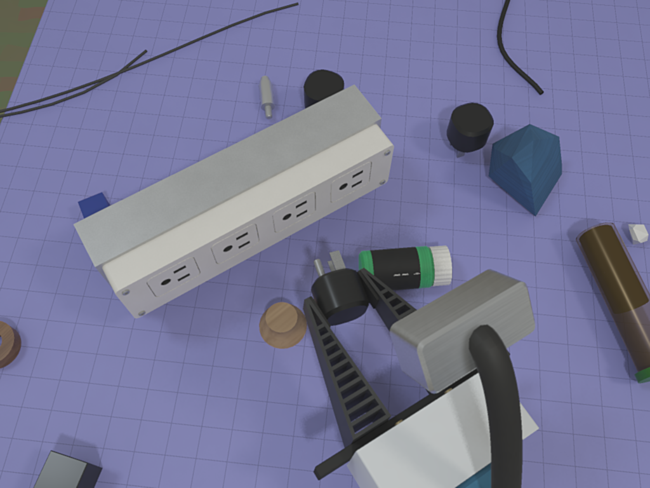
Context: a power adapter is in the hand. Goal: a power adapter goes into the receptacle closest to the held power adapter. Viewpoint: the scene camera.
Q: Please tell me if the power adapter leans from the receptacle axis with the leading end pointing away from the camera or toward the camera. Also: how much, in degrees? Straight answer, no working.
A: away, 3°
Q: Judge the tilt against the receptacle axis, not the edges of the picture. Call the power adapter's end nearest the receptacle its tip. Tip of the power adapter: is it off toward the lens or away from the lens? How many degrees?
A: Away from the lens, 3°
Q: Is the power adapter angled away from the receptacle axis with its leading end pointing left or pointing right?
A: right
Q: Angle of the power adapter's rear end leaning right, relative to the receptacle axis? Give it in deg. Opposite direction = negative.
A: -13
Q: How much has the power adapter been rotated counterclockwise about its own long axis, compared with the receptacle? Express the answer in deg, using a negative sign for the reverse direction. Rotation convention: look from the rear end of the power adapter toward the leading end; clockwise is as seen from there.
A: -5
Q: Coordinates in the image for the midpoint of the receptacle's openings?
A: [294, 212]
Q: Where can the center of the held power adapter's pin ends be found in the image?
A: [325, 258]
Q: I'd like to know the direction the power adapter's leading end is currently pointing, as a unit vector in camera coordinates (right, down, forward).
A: [-0.32, -0.85, 0.41]
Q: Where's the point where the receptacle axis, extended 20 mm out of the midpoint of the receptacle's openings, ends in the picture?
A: [310, 236]
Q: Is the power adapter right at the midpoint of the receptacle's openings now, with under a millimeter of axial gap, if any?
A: no
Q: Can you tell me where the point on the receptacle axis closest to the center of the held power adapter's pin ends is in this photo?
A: [325, 257]
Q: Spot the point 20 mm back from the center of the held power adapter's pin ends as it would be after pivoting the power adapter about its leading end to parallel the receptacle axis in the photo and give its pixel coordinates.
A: [342, 283]
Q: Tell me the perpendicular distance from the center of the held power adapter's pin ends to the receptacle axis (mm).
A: 1.2 mm
